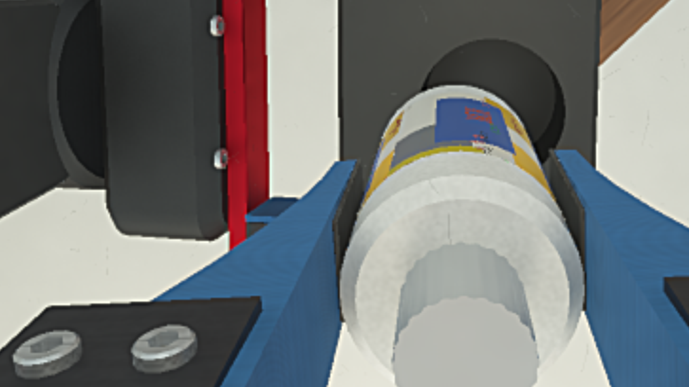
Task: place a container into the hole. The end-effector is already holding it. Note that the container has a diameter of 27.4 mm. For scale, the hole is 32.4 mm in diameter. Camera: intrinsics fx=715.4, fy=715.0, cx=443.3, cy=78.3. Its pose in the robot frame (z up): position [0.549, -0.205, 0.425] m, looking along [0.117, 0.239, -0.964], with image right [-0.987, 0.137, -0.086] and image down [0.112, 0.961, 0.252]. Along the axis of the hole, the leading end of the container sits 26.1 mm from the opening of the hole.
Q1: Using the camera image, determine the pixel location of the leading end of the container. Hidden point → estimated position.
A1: (455, 155)

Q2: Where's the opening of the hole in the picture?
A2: (491, 112)

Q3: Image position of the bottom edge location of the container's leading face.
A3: (454, 215)

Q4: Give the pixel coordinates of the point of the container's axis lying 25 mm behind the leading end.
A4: (457, 204)

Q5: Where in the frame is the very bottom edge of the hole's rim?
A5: (490, 184)

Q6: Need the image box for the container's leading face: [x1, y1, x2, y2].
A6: [392, 94, 518, 215]

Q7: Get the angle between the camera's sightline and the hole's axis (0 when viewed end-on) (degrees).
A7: 9°

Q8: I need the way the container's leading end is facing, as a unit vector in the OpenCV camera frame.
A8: [0.00, -0.18, 0.98]

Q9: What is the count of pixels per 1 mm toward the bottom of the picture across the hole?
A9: 4.5

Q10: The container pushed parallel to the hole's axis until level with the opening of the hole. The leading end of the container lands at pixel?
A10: (460, 129)

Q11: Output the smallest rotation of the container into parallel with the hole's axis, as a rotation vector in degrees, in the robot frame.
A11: [4, 3, 1]

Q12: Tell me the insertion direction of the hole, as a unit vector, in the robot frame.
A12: [0.04, 0.13, -0.99]

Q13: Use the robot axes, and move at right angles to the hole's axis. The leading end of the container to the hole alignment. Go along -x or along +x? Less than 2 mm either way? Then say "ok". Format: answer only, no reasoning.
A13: -x

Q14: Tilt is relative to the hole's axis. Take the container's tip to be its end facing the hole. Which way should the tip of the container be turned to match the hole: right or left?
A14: Right

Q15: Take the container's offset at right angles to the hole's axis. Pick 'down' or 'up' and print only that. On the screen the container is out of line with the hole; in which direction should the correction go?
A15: up

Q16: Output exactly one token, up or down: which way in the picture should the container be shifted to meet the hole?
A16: up

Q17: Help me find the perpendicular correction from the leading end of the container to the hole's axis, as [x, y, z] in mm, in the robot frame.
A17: [-7.1, -2.9, -0.7]

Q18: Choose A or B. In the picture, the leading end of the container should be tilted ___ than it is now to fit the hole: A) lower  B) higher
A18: A

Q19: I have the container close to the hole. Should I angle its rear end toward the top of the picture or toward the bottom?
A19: Top
